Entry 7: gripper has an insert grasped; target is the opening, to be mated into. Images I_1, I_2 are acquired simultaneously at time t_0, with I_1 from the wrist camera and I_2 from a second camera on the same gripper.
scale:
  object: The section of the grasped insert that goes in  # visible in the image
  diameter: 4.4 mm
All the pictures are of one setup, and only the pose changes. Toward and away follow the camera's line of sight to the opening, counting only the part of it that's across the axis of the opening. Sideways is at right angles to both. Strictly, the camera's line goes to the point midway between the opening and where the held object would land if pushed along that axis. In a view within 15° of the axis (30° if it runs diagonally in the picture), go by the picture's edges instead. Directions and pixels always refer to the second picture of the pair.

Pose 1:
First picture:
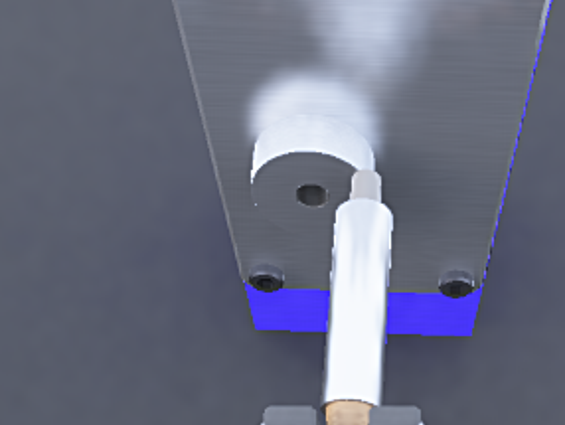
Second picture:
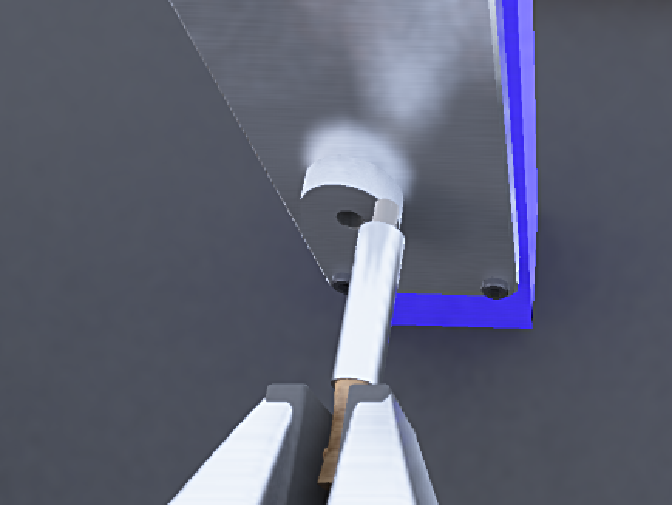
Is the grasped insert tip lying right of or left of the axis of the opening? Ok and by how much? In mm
right, 6.3 mm

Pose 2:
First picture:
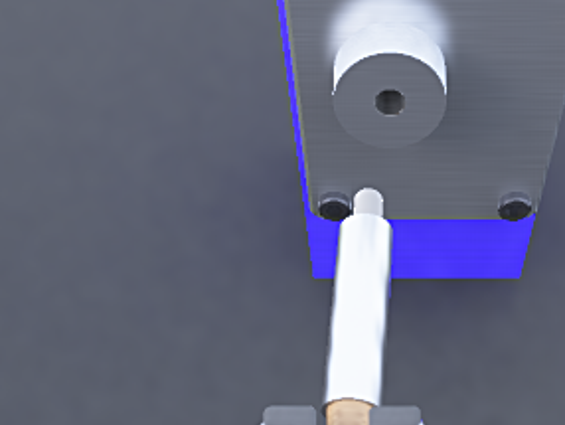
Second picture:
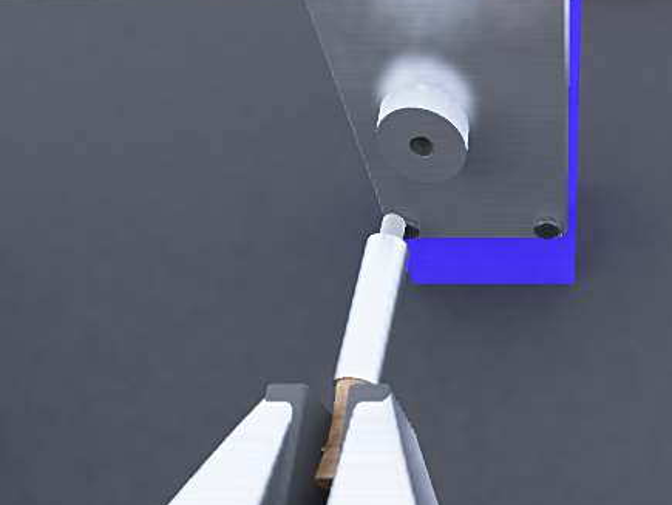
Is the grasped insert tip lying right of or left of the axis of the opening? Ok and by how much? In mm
left, 3.3 mm

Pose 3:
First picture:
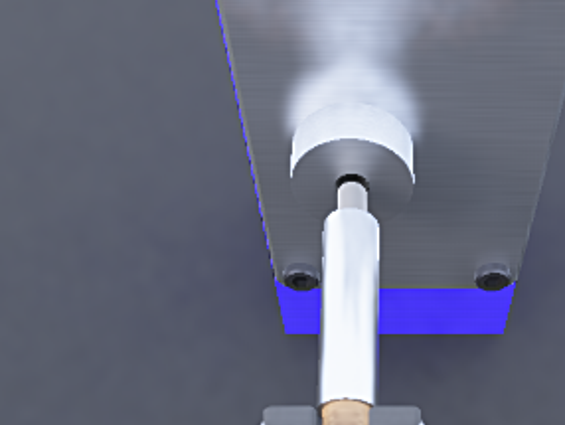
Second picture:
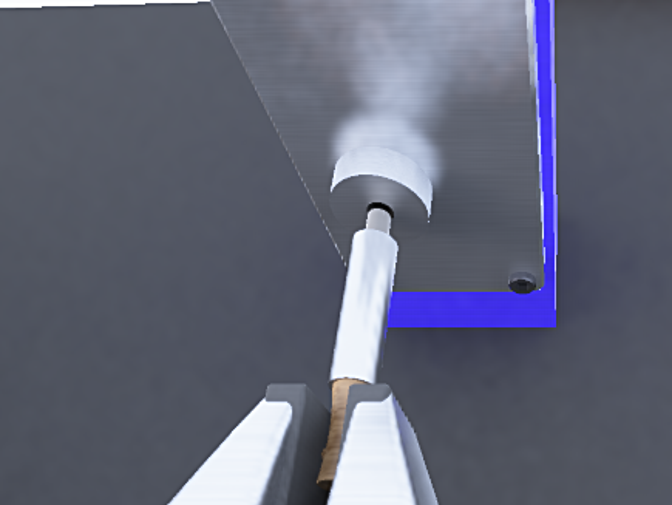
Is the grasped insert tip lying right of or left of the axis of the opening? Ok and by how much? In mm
0.0 mm

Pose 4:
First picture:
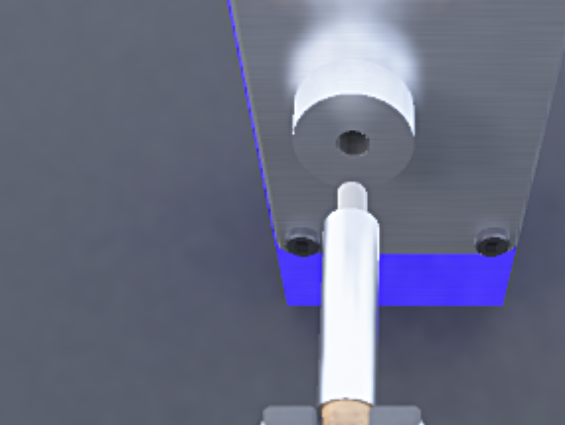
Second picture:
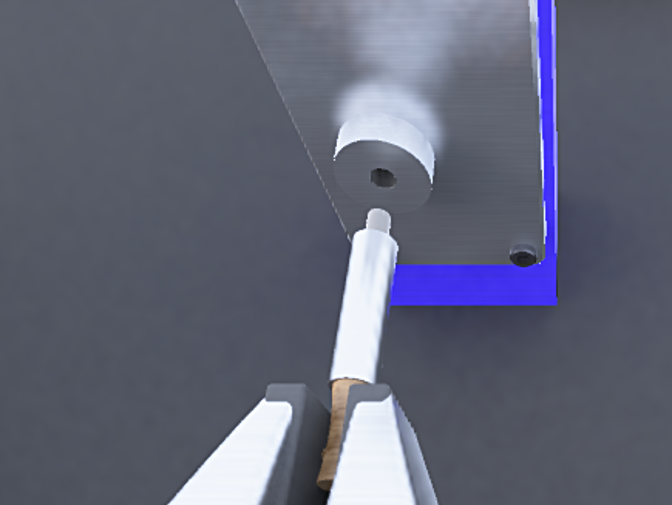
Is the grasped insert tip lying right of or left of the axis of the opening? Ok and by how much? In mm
right, 0.4 mm
